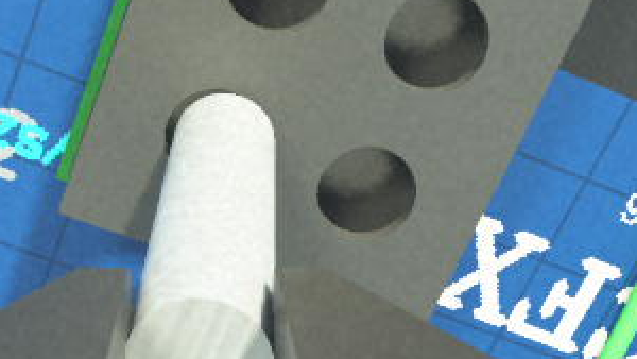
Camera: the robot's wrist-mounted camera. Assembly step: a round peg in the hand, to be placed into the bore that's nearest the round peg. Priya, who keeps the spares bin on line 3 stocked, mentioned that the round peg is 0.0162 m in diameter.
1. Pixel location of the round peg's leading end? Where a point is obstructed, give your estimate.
(224, 142)

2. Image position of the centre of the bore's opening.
(215, 139)

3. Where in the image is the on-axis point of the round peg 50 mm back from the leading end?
(209, 270)

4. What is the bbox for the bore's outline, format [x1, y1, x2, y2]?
[164, 89, 265, 187]

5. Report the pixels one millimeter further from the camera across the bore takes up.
6.0

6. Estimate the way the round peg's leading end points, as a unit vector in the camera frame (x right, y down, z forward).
[0.05, -0.46, 0.89]

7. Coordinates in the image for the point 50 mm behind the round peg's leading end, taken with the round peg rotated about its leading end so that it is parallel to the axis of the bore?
(230, 267)

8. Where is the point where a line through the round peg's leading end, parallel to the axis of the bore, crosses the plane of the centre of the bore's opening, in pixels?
(223, 138)

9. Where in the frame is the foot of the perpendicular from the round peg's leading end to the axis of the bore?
(215, 143)

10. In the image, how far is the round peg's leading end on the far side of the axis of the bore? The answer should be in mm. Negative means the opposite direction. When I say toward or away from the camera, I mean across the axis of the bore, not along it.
0

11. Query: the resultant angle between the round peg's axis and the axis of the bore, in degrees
3 deg
